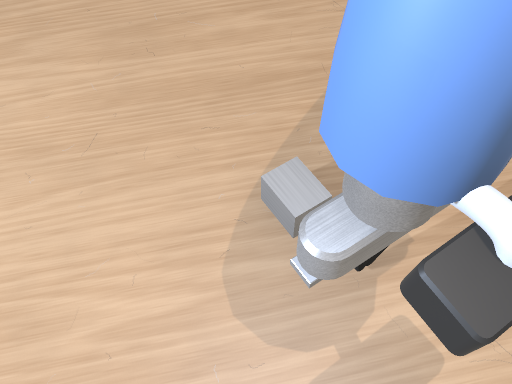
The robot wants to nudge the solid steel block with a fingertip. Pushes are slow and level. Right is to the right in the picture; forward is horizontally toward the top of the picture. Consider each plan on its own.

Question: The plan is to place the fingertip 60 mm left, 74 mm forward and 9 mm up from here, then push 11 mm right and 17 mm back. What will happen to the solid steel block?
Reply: It slides along with almost no turn.

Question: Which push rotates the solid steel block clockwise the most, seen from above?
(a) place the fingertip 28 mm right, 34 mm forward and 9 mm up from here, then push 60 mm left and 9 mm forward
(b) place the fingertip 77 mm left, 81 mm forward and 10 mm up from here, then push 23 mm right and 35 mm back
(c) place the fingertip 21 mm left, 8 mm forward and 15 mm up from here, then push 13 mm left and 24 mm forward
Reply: (a)

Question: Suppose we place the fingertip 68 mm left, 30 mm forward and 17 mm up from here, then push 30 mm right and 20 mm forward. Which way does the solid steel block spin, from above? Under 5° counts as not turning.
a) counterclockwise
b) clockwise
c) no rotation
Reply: b
